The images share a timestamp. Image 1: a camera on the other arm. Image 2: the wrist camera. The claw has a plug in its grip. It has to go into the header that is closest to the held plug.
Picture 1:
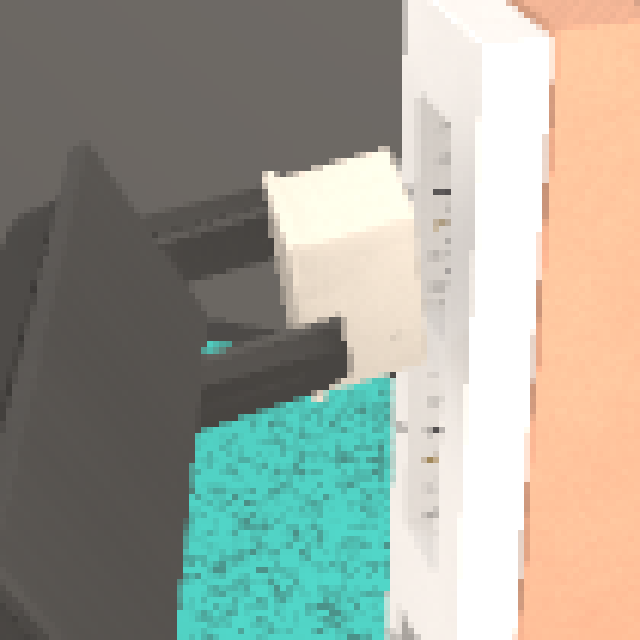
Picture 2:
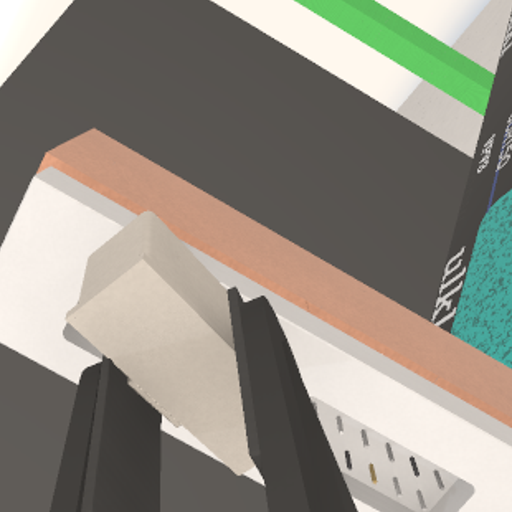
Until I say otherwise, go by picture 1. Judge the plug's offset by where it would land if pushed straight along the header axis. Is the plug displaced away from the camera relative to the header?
No
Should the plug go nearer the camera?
No
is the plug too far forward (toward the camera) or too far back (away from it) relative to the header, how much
too far forward, 13 mm
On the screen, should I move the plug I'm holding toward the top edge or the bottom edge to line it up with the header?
top
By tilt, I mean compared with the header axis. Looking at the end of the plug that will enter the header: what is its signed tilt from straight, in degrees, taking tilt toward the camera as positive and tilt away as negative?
10°
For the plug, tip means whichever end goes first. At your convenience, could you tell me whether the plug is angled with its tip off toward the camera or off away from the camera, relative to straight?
Toward
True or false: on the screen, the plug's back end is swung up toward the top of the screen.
False
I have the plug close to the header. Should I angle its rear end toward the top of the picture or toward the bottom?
Top
